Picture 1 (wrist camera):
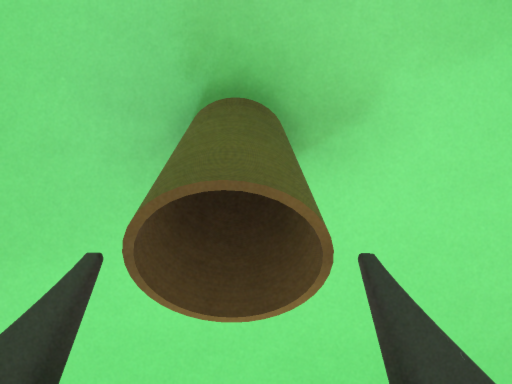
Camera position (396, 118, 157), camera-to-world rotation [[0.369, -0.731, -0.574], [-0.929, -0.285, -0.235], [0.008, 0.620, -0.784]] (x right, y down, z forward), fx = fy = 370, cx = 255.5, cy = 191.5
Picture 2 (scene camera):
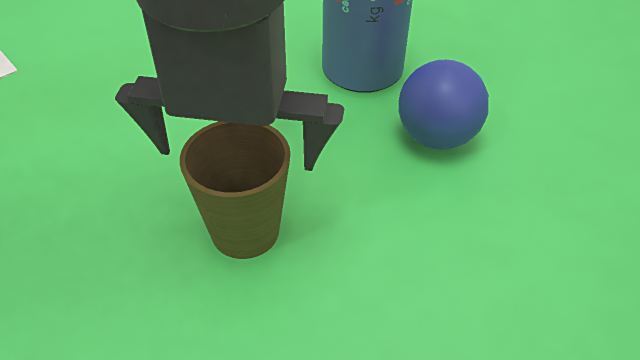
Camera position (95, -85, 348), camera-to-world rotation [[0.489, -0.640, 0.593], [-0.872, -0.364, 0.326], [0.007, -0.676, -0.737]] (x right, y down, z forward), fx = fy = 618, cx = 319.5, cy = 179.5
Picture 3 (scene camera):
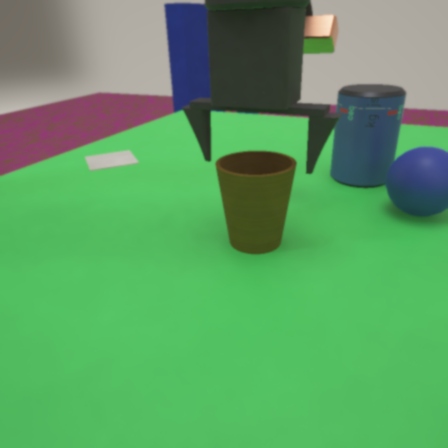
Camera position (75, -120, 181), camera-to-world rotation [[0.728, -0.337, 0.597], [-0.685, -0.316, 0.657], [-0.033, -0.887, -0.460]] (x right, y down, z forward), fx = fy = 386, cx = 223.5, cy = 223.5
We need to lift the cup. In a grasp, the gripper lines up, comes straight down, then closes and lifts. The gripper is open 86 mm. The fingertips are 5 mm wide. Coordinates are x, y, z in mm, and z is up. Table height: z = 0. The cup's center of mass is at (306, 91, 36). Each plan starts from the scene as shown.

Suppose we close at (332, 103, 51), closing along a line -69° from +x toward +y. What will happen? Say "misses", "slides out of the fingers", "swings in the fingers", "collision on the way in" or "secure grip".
slides out of the fingers

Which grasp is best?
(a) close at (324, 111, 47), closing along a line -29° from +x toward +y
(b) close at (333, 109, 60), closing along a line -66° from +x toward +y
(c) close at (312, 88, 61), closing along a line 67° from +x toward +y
(c)

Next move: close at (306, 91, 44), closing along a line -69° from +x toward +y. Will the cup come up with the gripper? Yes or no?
Yes

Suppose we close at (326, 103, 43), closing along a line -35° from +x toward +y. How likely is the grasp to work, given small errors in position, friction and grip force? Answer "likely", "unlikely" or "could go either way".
could go either way

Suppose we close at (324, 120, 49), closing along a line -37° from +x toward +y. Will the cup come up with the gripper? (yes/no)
no

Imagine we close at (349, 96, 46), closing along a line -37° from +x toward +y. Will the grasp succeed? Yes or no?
No
